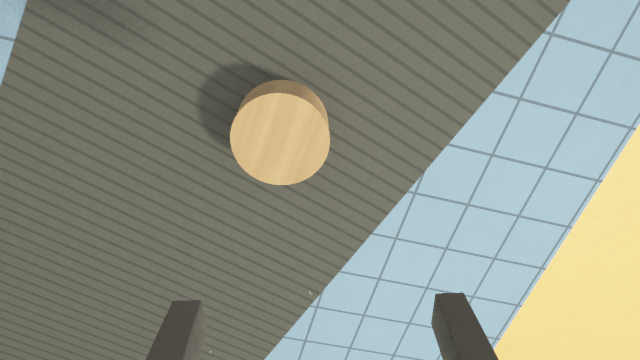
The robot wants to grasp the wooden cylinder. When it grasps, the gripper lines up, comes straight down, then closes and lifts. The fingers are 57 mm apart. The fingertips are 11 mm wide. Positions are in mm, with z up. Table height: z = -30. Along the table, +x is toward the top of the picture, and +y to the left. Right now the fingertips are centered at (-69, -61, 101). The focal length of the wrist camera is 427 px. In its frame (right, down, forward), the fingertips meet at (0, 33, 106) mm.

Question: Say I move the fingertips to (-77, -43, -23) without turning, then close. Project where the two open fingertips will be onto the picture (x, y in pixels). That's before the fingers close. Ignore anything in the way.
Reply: (223, 144) and (335, 141)

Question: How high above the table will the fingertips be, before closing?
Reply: 7 mm

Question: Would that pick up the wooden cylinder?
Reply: Yes

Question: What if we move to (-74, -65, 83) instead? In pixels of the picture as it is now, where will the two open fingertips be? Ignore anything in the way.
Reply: (233, 281) and (429, 275)

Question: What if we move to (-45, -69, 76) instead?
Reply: (244, 182) and (452, 177)

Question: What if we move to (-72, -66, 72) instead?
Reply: (242, 251) and (425, 246)
